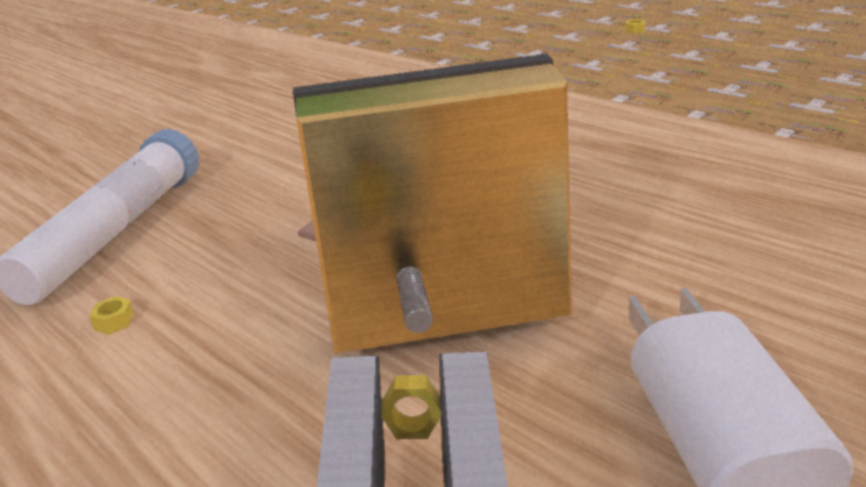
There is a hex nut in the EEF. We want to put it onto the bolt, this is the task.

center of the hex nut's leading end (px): (412, 399)
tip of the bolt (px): (419, 321)
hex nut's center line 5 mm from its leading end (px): (411, 414)
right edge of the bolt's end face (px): (432, 318)
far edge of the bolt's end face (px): (421, 332)
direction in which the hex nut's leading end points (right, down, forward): [0.04, -0.16, 0.99]

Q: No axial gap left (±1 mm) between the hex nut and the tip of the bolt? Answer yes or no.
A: no
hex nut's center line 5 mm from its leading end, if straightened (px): (415, 419)
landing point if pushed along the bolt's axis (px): (398, 327)

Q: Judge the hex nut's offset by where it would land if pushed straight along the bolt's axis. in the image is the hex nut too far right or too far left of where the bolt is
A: too far left

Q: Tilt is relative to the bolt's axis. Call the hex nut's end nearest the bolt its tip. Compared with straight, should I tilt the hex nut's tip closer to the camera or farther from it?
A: Closer to the camera.

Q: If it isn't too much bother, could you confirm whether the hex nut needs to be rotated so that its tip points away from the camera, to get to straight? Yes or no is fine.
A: No

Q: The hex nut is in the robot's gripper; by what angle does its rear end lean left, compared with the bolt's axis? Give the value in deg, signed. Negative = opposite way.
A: 7.1

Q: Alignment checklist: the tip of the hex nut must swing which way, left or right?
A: left
